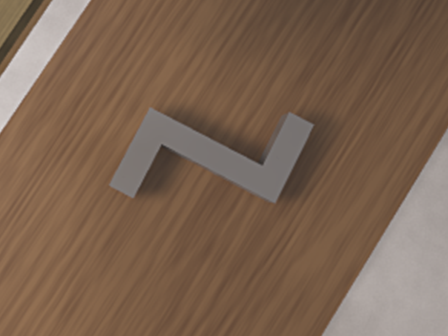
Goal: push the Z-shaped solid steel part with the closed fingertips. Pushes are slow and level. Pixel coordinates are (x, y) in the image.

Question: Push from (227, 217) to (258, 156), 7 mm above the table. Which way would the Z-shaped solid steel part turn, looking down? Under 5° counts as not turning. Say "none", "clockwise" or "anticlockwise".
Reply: anticlockwise
